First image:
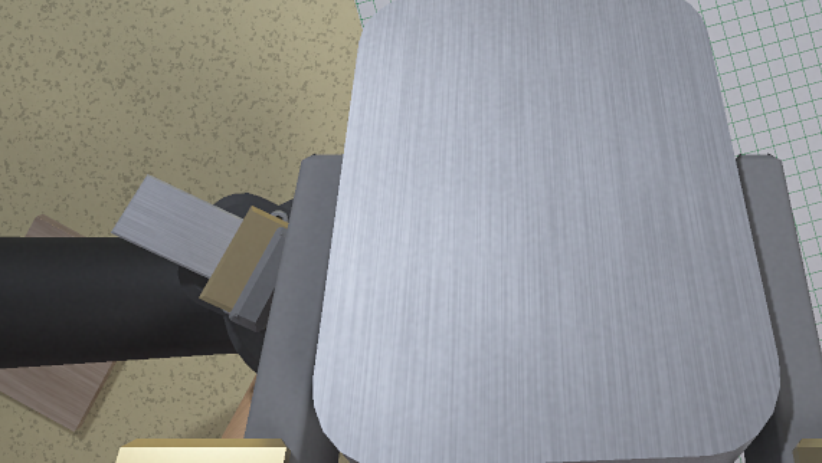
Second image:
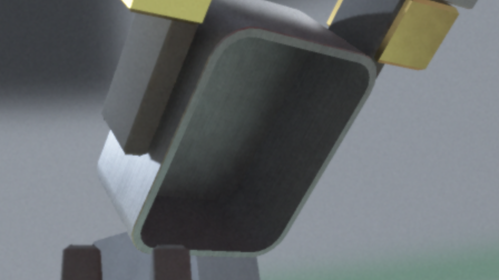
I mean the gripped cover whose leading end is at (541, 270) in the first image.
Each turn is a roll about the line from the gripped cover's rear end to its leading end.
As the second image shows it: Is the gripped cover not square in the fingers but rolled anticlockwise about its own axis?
No
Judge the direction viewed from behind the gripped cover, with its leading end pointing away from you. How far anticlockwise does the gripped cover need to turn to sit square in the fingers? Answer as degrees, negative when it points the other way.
-2
